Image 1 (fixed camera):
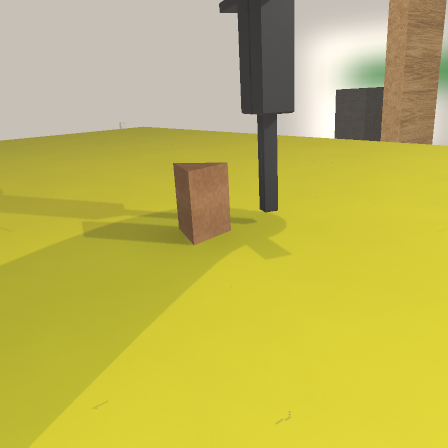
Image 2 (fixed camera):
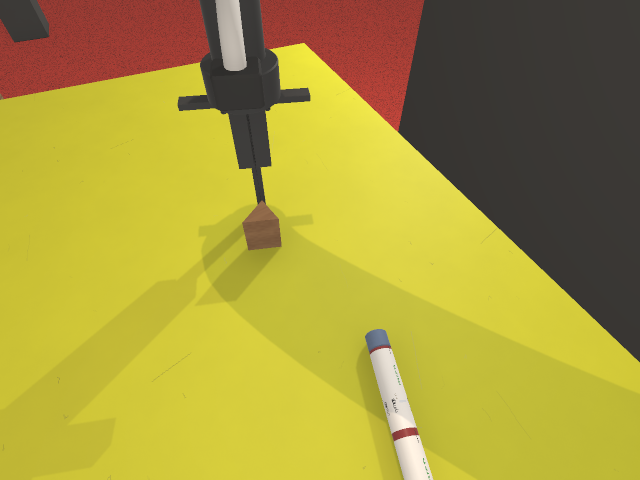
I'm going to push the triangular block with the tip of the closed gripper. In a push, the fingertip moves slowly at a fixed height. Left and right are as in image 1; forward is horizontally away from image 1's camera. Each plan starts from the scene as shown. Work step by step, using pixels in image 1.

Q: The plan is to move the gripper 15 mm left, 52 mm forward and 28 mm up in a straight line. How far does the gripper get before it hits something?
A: Path of the gripper's tip: (268, 210) to (239, 154)
Height above the table: 8 mm to 36 mm
Nothing is in the way.
Answer: All the way

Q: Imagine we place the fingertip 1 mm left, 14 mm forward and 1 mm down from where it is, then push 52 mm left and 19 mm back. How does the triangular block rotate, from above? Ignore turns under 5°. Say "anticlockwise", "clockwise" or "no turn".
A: Center of mass: (198, 200)
Path: (264, 206) to (183, 218)
Looking along the push, its line passes 14 mm right of the center of mass.
Pushing on the right turns it counterclockwise.
Answer: anticlockwise

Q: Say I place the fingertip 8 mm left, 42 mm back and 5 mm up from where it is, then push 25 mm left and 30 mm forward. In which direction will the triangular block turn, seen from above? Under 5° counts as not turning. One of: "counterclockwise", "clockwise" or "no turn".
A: Center of mass: (198, 200)
Path: (260, 222) to (213, 209)
Looking along the push, its line passes 9 mm right of the center of mass.
Pushing on the right turns it counterclockwise.
Answer: counterclockwise
